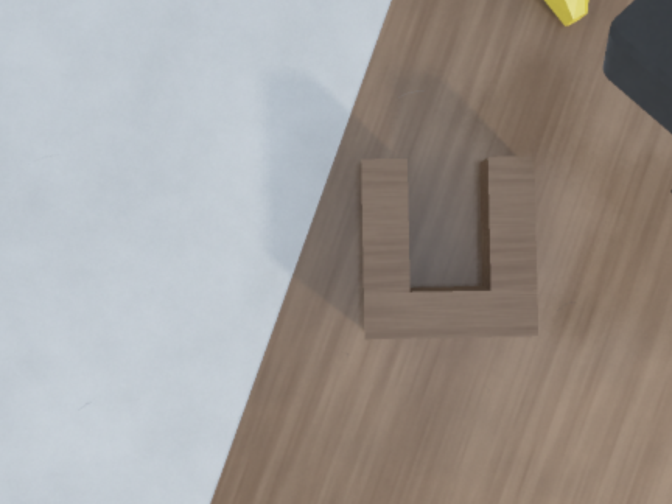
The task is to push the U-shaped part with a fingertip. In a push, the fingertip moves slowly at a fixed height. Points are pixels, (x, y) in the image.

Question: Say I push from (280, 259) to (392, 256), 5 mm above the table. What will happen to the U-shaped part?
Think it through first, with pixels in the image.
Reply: In the image, it goes mostly right.
The center of mass is at (447, 258).
The push's line passes through the center of mass.
Pushing right, through the center of mass, slides it with almost no turn.
Answer: It slides along with almost no turn.
